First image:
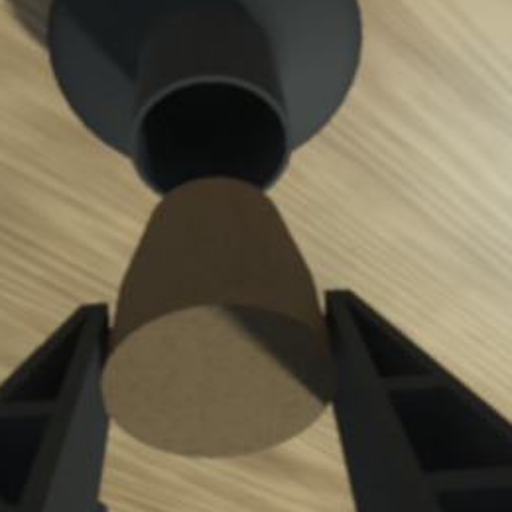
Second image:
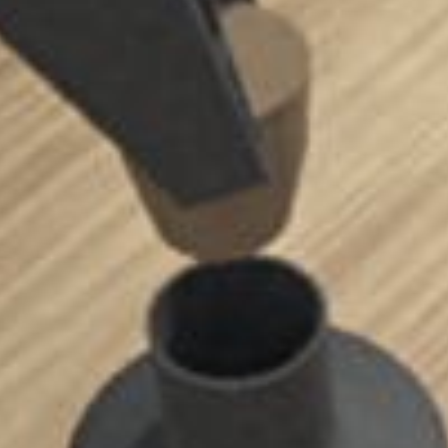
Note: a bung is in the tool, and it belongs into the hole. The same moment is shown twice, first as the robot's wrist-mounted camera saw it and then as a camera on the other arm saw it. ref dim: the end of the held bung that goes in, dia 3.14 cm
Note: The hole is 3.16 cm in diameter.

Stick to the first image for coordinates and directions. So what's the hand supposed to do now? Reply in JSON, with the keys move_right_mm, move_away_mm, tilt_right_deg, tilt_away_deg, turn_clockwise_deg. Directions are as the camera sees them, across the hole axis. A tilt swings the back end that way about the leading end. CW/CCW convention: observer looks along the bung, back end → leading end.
{"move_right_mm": -0.1, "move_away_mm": 0.0, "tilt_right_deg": 0, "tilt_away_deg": 0, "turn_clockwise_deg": 0}
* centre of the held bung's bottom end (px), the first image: (215, 231)
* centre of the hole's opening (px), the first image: (211, 146)
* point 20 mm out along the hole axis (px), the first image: (214, 208)
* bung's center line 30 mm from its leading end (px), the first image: (220, 370)
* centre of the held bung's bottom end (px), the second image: (223, 212)
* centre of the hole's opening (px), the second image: (236, 316)
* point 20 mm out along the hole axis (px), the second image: (226, 239)
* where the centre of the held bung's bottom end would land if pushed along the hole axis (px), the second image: (236, 316)
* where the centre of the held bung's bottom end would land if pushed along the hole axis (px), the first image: (212, 146)
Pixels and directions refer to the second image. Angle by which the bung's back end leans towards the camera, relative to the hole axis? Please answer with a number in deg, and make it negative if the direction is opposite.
0
